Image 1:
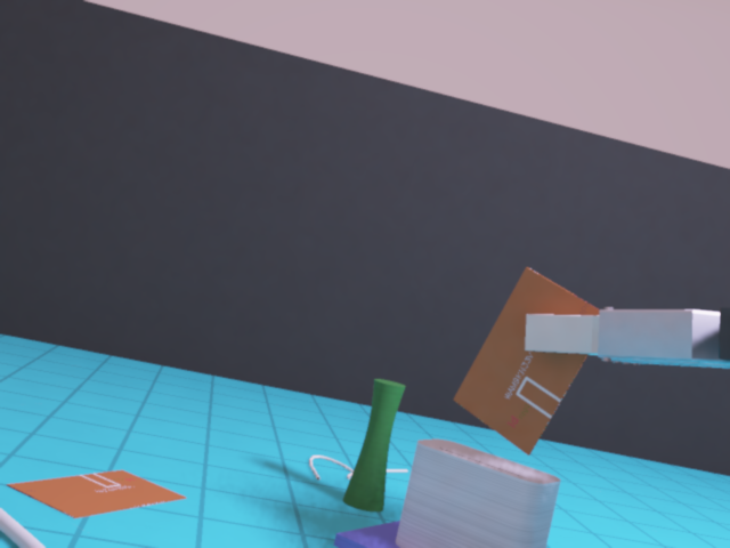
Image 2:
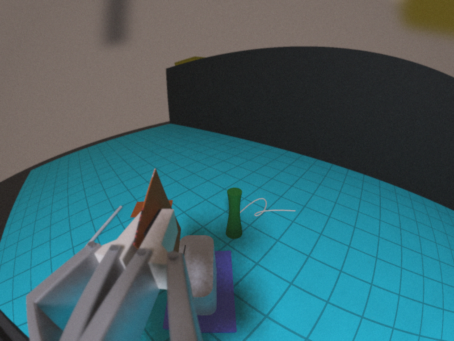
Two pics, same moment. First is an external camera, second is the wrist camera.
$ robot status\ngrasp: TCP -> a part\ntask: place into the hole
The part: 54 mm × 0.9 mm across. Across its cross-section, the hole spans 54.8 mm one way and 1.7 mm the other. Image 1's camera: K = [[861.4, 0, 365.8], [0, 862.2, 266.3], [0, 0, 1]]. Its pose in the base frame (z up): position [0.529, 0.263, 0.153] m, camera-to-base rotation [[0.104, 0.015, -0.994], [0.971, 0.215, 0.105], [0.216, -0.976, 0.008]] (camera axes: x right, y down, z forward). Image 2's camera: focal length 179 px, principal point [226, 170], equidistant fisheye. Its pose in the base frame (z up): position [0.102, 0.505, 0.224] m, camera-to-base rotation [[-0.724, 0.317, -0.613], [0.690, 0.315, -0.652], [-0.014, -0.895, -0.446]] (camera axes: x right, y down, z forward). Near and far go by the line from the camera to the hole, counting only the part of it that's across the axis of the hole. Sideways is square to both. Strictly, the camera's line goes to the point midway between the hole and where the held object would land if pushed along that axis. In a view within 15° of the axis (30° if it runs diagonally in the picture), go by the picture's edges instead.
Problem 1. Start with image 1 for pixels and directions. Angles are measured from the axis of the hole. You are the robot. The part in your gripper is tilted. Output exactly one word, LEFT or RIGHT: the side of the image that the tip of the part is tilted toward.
LEFT
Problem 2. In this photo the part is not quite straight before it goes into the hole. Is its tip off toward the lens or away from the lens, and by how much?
Away from the lens, 8°
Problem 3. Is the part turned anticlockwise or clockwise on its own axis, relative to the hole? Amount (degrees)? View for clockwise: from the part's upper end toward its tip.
0 degrees
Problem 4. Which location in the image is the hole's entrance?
[482, 462]
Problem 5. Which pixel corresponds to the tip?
[490, 427]
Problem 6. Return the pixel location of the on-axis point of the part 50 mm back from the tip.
[534, 348]
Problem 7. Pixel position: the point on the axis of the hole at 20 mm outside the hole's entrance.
[490, 427]
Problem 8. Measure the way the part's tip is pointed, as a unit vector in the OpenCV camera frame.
[-0.45, 0.88, 0.17]
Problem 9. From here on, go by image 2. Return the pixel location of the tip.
[178, 253]
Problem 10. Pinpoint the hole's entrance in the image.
[182, 264]
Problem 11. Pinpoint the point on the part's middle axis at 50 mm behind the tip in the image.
[162, 230]
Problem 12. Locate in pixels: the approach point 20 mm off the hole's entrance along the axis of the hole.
[178, 253]
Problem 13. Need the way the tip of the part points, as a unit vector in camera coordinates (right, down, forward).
[0.00, 0.71, 0.70]
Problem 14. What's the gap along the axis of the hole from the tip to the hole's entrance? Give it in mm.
20.0 mm
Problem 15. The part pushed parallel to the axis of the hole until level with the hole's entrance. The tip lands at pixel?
[182, 264]
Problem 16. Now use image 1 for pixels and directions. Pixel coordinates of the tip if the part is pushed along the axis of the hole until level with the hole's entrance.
[482, 462]
